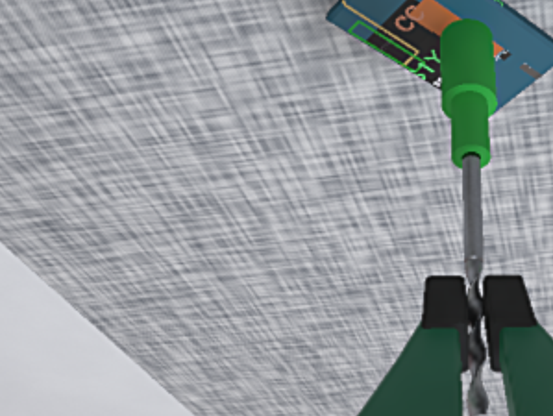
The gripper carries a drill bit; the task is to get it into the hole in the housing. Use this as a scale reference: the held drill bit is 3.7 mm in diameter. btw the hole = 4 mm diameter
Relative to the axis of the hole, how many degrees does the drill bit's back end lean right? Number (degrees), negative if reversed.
-0.5
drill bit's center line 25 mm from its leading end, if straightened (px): (475, 263)
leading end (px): (471, 160)
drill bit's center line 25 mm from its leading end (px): (474, 261)
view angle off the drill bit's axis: 48.1°
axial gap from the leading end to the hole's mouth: 1 mm
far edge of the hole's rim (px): (471, 164)
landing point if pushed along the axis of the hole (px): (471, 156)
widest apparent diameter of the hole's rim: 19 px
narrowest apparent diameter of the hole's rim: 13 px
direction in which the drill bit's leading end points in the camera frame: [-0.02, -0.83, 0.56]
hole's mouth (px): (471, 158)
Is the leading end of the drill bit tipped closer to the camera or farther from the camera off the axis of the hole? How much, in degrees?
1.2° farther
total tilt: 1.3°
